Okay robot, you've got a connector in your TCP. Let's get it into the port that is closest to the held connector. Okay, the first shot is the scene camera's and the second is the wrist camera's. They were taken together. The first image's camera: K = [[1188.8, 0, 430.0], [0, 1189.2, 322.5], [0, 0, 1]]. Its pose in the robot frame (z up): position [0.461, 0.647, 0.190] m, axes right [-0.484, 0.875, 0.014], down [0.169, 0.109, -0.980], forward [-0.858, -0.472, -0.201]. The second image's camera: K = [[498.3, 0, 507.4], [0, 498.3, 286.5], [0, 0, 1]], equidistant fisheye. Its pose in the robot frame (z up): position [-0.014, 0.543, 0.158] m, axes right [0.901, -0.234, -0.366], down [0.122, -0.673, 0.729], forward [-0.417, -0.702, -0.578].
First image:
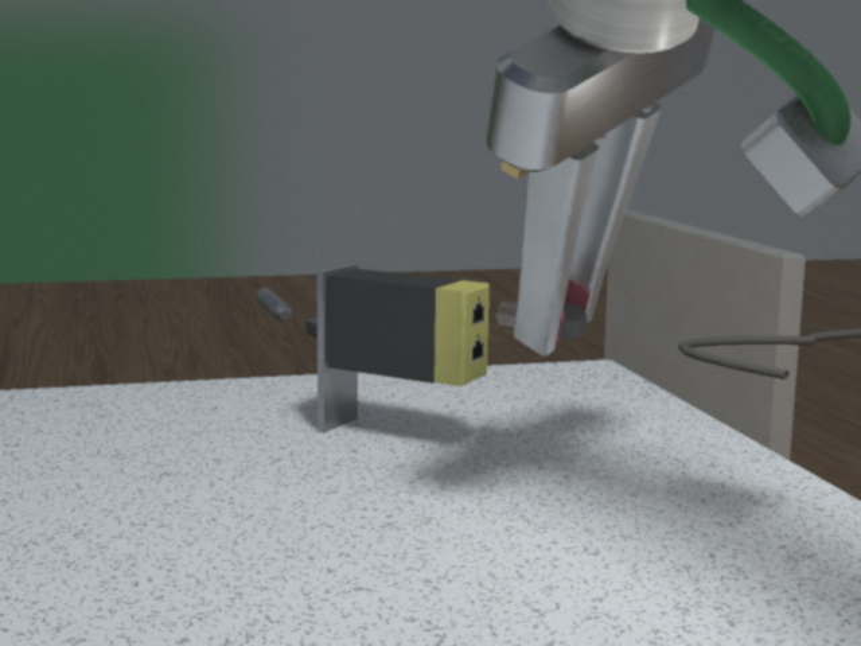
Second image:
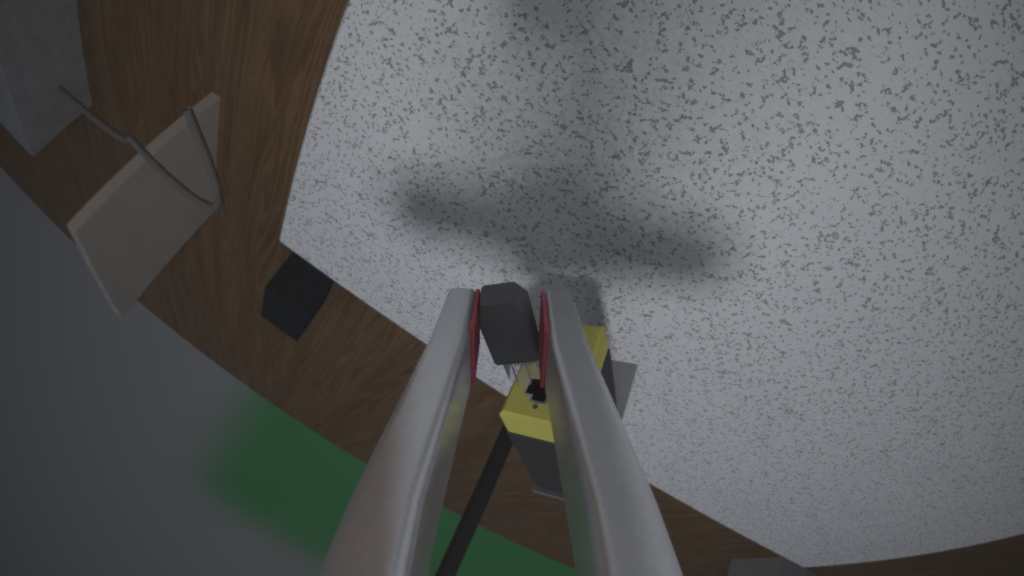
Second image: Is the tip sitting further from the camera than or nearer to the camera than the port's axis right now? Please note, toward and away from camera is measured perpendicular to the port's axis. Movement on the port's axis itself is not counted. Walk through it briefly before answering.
The second image: tip at (525, 373), port at (542, 388)
The first image: tip at (501, 313), port at (478, 314)
Let g be the gap along the axis, d the offset away from the second image's camera, and s the offset to the right in the second image
s ≈ -4.3 mm
In the second image it looks 7.6 mm out along the axis: 0.55 g + 0.84 d + 0.02 s = 7.6
In the first image it looks 11.7 mm out along the axis: 0.9 g + 0.33 d - 0.28 s = 11.7
Solving: g = 10.9 mm, d = 2.0 mm
Final answer: further
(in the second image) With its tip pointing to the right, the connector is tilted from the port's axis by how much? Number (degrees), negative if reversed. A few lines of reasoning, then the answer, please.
Tip at (525, 373)
30 mm back along its center line: (508, 323)
If it were straight, that would be at (506, 323)
The difference has a component of 2.1 px to the right
At about 3.05 px/mm, that's 2.1 / 3.05 = 0.7 mm
Its rear end leans asin(0.7 / 30) = 1° that way, so its tip points to the left
Final answer: -1
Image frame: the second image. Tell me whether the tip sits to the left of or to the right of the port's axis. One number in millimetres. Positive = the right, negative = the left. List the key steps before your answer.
Tip at (525, 373), port at (542, 388)
Gap along the axis ≈ 11.0 mm
Pushed straight in, it lands at (530, 388)
Its miss has a component of 11.0 px to the left
Scale that way ≈ 2.57 px/mm
Offset = 11.0 / 2.57 = 4.3 mm
Final answer: -4.3
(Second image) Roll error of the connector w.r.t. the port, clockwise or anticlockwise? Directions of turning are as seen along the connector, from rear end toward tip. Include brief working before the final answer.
Across its tip, its midline runs from (510, 374) to (540, 371)
Matched to the port, that would run from (511, 369) to (539, 376)
So it's rolled about 20° anticlockwise
Final answer: anticlockwise
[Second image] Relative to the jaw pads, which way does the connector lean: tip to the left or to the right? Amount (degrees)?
right, 13°
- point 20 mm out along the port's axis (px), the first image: (513, 318)
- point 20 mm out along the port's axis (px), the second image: (532, 359)
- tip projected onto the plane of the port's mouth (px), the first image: (482, 311)
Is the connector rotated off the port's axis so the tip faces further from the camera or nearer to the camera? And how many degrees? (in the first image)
further, 1°
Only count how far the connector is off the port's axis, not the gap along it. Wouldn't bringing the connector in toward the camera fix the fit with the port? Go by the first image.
Yes
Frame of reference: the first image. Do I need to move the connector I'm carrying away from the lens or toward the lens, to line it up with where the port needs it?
I need to move it toward the lens.
